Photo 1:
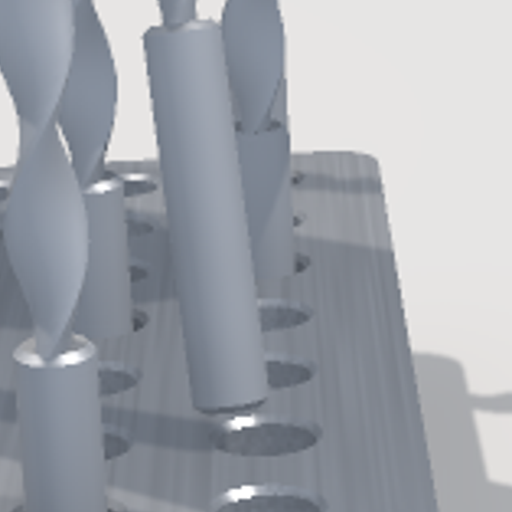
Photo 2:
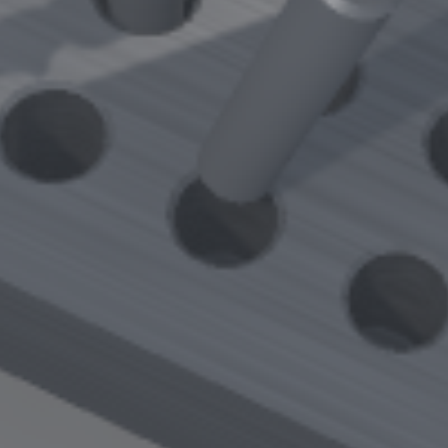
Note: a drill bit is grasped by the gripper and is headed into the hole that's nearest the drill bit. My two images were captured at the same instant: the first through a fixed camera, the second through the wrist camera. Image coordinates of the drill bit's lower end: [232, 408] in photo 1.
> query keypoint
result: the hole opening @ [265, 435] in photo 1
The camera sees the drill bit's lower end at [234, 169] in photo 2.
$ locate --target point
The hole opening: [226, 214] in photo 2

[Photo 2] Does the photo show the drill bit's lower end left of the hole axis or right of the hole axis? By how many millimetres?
Right, 0.3 mm
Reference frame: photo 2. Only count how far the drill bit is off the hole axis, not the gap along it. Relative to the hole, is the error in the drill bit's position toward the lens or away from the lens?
Away from the lens
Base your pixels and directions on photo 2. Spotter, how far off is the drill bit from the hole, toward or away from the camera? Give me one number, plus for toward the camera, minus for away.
-3.1 mm
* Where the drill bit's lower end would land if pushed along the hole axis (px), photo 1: [233, 439]
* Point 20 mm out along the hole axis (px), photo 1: [255, 232]
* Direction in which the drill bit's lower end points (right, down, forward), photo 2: [-0.39, 0.39, 0.83]
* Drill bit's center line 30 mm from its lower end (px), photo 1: [189, 90]
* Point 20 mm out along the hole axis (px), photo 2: [236, 114]
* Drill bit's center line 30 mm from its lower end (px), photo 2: [335, 12]
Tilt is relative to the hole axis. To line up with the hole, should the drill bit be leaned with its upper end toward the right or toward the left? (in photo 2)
Its upper end should be leaned toward the left.
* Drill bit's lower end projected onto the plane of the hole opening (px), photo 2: [233, 183]
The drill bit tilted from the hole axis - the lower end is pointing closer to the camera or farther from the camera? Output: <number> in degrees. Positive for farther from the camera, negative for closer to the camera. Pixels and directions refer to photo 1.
-12
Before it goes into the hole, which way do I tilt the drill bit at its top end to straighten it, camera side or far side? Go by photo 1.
Camera side
